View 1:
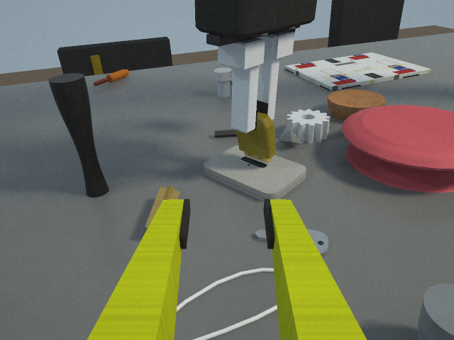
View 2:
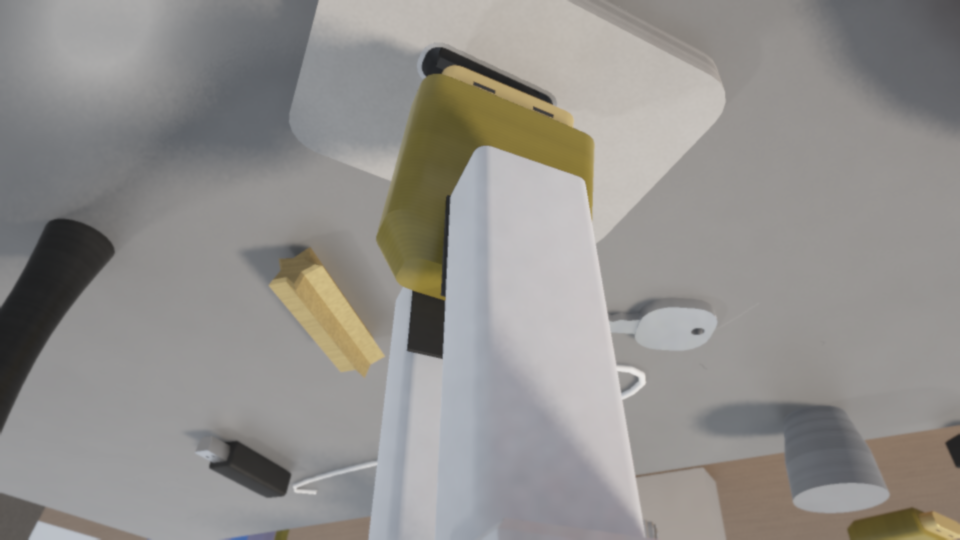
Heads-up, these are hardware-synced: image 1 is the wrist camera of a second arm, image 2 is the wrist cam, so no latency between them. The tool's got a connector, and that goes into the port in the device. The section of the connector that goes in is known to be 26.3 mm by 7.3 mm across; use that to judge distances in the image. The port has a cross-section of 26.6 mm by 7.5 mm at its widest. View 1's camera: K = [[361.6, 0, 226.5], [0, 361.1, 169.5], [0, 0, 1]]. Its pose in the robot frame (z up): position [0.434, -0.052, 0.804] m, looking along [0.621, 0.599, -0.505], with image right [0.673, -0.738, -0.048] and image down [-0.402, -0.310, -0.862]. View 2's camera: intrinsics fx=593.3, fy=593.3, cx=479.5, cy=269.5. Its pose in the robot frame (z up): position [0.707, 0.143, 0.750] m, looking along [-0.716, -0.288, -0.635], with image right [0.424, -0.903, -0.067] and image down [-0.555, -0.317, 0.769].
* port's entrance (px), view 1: (253, 162)
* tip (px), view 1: (257, 157)
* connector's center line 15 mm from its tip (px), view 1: (256, 142)
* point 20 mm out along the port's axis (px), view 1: (253, 141)
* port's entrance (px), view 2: (488, 87)
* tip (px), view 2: (507, 102)
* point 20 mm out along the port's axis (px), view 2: (481, 154)
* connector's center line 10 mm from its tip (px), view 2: (501, 141)
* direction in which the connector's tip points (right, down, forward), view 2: [0.13, -0.84, 0.52]
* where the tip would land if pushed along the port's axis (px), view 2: (508, 86)
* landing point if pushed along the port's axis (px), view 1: (258, 162)
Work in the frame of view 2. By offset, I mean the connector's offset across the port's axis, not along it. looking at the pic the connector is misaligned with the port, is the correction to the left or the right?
to the left
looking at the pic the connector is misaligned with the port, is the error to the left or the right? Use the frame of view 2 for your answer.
to the right
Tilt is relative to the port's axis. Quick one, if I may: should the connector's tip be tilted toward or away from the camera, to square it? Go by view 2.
Away
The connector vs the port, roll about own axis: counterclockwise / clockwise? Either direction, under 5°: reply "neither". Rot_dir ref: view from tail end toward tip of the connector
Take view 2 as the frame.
neither
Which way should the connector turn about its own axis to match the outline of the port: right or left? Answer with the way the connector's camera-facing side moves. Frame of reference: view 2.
right
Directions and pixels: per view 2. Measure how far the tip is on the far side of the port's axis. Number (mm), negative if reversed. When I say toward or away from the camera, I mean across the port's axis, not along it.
-1
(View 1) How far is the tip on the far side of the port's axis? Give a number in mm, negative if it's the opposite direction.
-1
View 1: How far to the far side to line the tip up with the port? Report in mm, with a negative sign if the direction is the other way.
1
